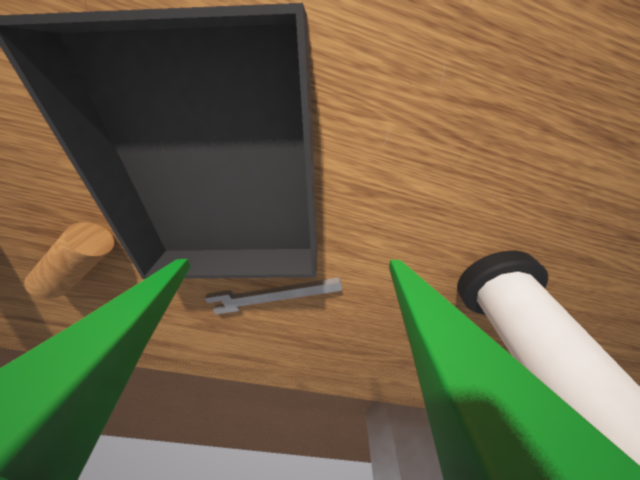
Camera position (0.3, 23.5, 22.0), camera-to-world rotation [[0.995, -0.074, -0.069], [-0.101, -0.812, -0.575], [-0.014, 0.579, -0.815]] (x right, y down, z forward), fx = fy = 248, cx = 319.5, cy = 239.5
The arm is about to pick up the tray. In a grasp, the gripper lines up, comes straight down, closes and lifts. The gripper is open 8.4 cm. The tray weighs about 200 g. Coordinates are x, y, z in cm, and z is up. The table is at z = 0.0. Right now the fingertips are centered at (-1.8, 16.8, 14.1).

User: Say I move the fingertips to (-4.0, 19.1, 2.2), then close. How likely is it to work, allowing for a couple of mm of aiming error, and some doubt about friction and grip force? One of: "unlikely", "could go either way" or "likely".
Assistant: likely

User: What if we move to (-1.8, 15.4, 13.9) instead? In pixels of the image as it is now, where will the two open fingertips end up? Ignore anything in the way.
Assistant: (203, 284) and (386, 285)

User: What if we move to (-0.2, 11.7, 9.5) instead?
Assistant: (272, 273) and (394, 273)
